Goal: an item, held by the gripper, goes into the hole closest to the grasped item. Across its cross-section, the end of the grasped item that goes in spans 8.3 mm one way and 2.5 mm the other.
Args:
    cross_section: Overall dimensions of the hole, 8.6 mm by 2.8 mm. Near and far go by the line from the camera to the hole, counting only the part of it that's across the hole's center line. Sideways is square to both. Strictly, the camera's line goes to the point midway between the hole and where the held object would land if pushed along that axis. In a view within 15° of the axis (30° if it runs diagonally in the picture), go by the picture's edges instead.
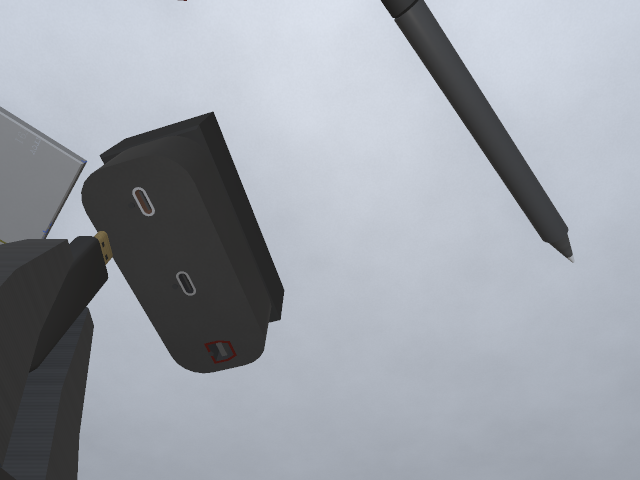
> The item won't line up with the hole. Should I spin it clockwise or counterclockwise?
Spin it 16° counterclockwise.

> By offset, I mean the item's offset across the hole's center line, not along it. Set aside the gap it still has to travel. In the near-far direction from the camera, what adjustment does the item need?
Move it farther from the camera.
